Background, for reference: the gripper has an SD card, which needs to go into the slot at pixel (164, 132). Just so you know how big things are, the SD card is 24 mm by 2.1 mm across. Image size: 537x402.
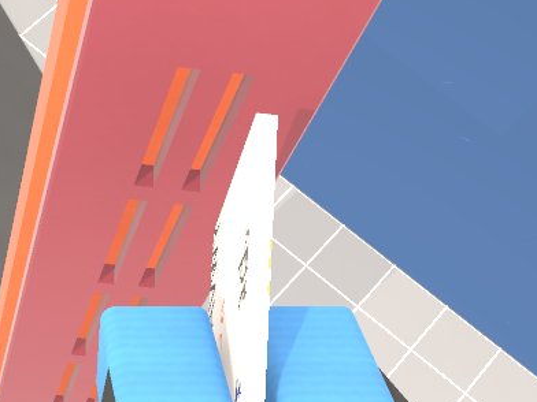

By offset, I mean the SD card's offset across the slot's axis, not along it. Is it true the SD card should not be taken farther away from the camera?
No
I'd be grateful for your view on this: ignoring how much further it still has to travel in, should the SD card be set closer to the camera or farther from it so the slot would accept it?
farther
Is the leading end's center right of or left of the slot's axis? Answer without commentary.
Right
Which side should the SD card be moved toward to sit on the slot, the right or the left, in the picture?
left
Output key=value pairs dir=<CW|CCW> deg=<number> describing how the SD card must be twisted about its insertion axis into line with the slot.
dir=CW deg=4.5
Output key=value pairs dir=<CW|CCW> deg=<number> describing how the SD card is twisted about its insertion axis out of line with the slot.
dir=CCW deg=4.5
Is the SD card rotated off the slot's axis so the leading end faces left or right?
Right
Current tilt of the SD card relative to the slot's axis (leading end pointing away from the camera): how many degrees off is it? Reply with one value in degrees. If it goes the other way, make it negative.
+0.9
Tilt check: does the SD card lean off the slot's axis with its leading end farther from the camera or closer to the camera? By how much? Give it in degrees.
Farther, 0.9 degrees
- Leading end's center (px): (243, 176)
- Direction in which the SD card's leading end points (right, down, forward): [0.14, -0.90, 0.41]
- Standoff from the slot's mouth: 7.4 mm
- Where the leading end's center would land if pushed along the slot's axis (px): (242, 118)
